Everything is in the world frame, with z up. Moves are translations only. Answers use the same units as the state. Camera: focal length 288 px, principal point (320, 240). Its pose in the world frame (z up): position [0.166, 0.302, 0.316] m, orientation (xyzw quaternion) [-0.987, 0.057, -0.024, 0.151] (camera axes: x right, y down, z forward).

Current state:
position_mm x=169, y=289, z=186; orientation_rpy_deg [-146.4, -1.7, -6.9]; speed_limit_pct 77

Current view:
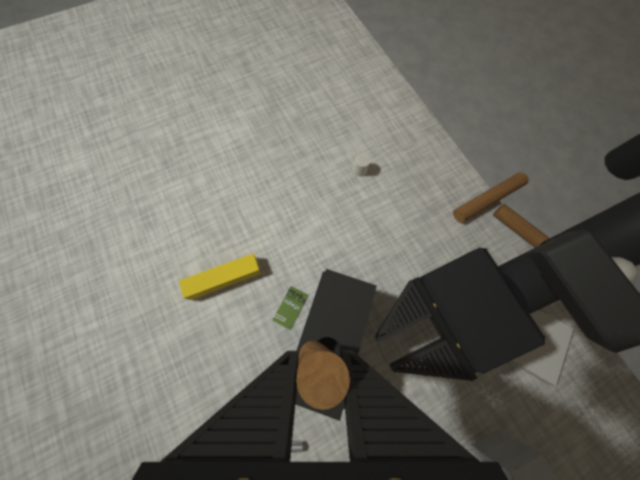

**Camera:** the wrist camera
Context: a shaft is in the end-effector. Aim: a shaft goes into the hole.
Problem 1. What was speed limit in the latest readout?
77%
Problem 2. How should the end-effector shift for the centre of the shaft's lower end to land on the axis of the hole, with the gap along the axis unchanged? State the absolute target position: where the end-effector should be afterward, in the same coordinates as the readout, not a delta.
x=180, y=287, z=186
